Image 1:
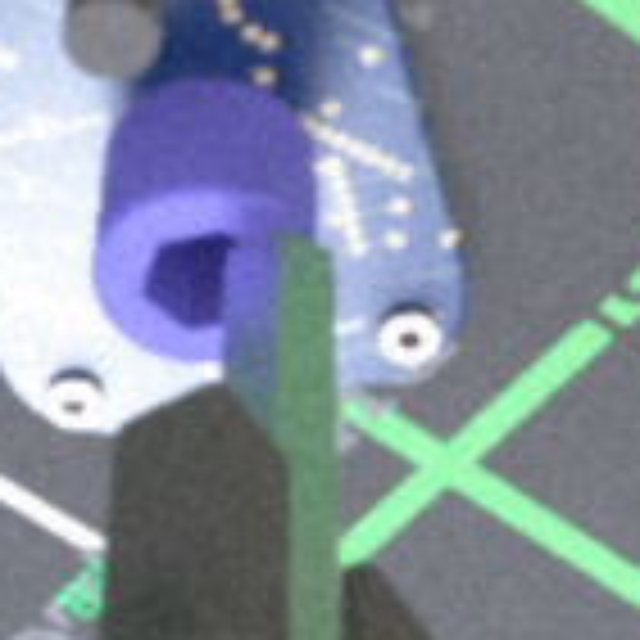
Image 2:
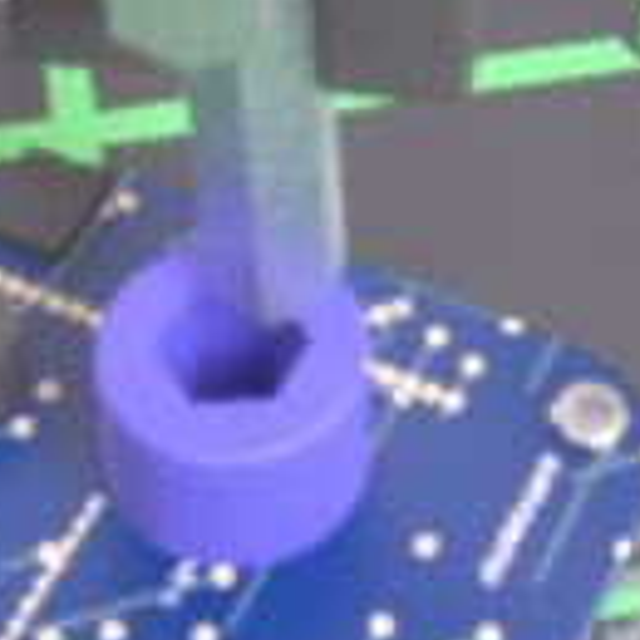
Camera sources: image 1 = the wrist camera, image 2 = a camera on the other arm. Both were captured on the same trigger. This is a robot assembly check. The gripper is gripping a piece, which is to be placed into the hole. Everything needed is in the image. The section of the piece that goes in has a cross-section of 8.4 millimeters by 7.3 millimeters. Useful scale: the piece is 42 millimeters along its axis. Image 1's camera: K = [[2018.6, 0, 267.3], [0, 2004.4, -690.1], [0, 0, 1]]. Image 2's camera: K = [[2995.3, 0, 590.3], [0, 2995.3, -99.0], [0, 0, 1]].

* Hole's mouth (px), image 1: (204, 281)
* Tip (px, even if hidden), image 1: (281, 271)
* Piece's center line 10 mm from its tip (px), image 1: (279, 388)
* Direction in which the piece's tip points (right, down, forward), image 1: [0.02, -0.29, 0.96]
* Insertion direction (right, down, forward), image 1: [0.00, -0.32, 0.95]
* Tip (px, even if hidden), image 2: (277, 274)
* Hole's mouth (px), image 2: (231, 344)
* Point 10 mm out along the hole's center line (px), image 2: (224, 237)
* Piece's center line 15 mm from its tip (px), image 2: (262, 110)
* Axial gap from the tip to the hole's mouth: 0 mm
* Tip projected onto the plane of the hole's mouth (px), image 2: (277, 277)
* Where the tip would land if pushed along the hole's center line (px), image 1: (281, 268)
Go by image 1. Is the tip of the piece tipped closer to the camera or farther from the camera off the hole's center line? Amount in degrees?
1 degree farther
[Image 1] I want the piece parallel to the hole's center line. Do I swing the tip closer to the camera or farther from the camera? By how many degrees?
1 degree closer
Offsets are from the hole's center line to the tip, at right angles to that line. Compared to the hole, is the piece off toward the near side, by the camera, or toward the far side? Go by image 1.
Toward the near side, 1 mm.
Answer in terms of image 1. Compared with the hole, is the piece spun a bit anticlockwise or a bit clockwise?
anticlockwise
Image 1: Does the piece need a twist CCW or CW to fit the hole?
It needs an 18° twist CW.
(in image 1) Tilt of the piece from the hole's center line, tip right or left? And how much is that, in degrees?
1 degree right
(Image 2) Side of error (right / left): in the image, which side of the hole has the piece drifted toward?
Right
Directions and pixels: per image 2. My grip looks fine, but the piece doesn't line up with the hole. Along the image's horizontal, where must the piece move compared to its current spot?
To the left of it.
